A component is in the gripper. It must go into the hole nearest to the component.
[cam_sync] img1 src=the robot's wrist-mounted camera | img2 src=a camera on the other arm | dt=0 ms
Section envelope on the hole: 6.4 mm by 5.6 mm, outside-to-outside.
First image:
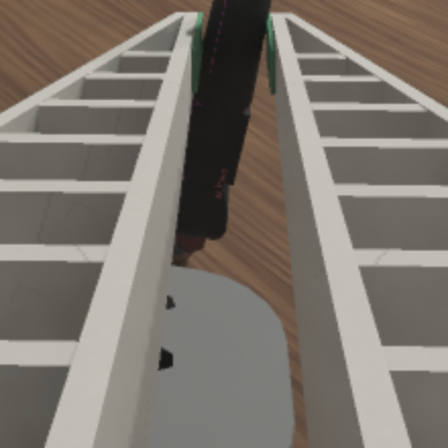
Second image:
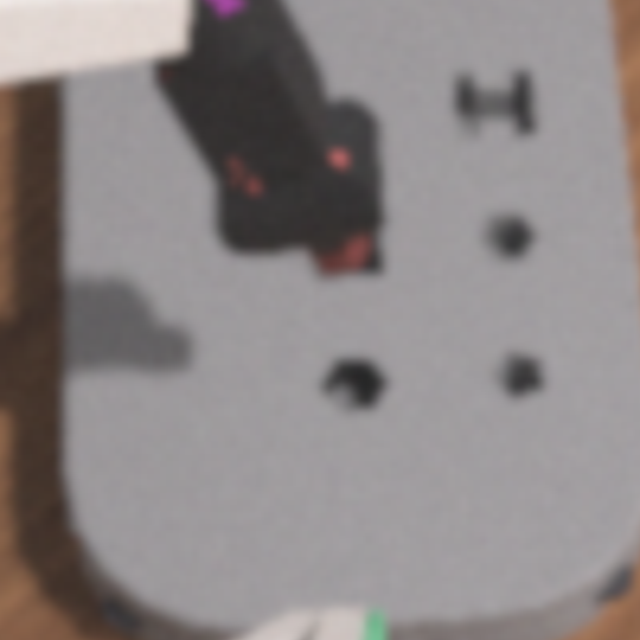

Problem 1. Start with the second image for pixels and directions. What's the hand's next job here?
Swing the component's tail end 15.0 deg right, pivoting on its bottom. Move the component 1 mm away from the camera. Then slide it straight in.
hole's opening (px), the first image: [157, 358]
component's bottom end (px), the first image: [189, 243]
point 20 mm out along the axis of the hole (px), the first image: [177, 262]
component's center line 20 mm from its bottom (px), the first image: [208, 157]
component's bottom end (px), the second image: [342, 257]
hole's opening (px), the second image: [354, 384]
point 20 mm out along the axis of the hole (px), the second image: [347, 270]
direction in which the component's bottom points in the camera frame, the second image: [0.24, 0.48, 0.84]
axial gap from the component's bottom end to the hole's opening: 24 mm
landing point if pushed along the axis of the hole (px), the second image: [351, 397]
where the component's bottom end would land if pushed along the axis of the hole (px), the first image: [164, 360]
